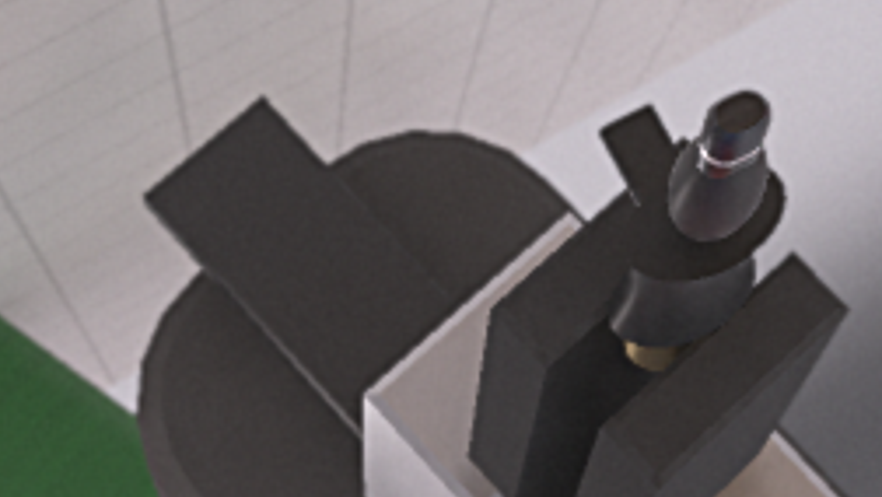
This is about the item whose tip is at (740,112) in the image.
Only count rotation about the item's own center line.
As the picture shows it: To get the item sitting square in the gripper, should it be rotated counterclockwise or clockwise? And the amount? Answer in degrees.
counterclockwise, 15°
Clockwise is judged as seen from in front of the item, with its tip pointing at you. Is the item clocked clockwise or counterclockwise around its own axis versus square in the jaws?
clockwise
